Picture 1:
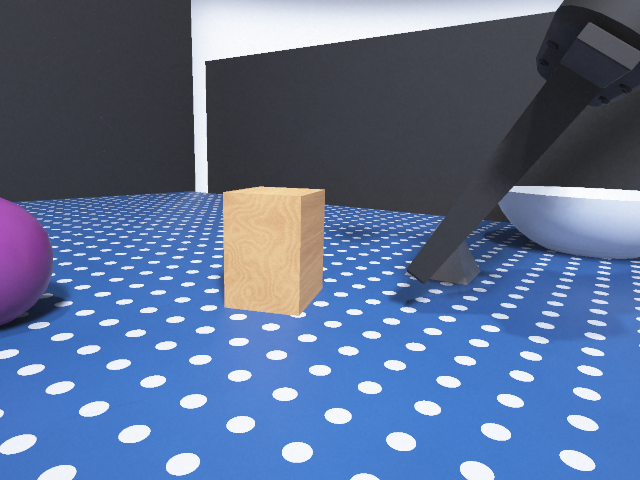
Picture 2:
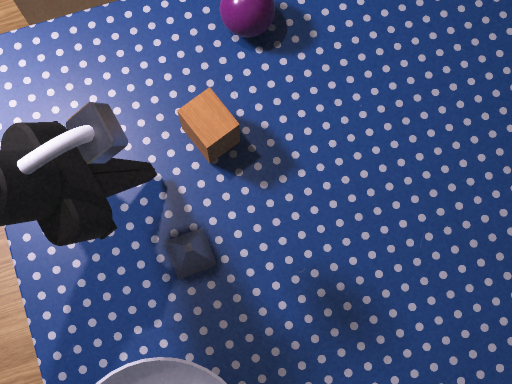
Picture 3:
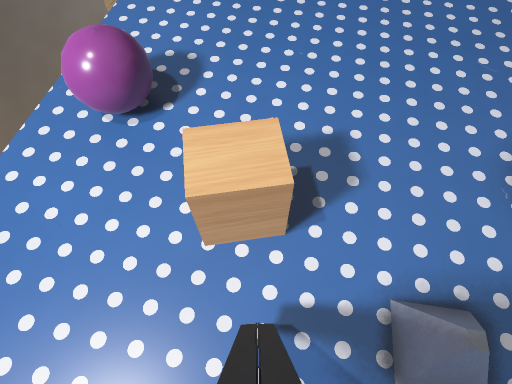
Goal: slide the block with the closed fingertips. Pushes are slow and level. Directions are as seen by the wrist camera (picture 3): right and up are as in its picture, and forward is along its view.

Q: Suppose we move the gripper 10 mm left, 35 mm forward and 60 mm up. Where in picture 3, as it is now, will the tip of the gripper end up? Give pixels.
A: (240, 205)

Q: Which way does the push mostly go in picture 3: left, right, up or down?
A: up

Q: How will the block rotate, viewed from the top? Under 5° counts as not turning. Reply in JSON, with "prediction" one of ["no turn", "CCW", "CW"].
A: {"prediction": "no turn"}
